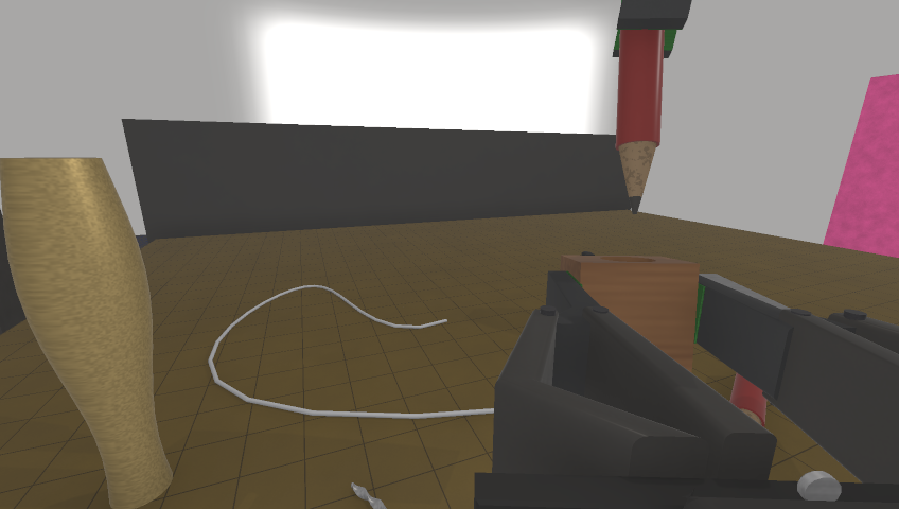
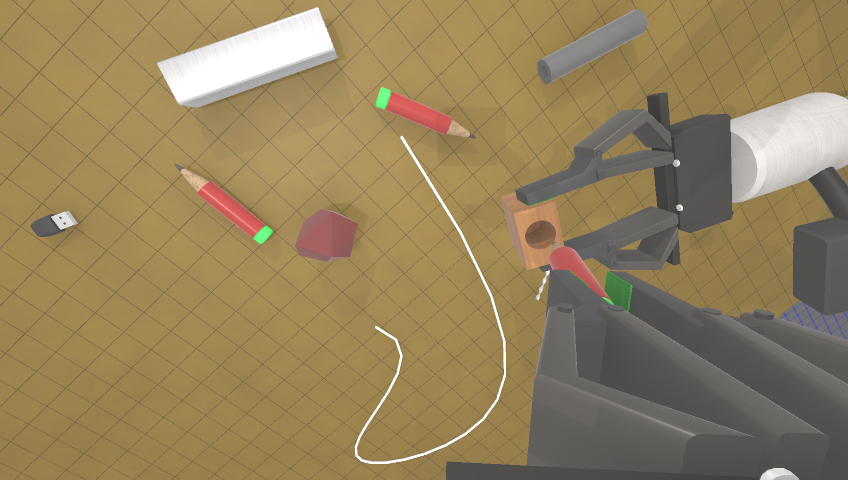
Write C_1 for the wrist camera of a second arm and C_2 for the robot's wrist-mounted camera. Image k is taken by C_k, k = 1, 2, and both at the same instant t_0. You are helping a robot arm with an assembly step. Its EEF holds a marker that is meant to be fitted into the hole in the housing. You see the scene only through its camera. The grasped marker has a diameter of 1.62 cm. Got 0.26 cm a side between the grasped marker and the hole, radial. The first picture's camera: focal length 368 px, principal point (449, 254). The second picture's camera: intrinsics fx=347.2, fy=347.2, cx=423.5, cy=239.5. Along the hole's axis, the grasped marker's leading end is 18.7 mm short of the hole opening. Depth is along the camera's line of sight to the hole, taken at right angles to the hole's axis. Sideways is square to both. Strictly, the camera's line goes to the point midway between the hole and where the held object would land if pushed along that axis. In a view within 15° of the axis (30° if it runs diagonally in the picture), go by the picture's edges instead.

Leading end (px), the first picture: (634, 214)
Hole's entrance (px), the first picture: (627, 259)
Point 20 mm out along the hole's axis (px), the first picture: (629, 211)
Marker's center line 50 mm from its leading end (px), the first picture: (639, 91)
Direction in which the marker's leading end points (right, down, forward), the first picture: [-0.04, 1.00, 0.00]
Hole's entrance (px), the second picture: (540, 235)
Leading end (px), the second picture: (553, 242)
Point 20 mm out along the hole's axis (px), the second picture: (549, 245)
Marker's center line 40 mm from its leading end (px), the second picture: (569, 268)
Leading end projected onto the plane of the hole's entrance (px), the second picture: (544, 233)
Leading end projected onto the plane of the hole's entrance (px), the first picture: (632, 259)

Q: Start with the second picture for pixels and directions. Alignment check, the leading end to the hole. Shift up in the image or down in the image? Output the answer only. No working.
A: Down

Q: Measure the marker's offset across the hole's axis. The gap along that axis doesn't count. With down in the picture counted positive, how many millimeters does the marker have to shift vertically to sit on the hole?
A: 1.6 mm

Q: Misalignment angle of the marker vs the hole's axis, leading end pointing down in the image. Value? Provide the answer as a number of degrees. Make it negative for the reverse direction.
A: 0

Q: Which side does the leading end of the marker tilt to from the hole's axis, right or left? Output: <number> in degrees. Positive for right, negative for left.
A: 6

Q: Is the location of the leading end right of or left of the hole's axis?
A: Right

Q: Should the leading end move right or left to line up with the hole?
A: Left
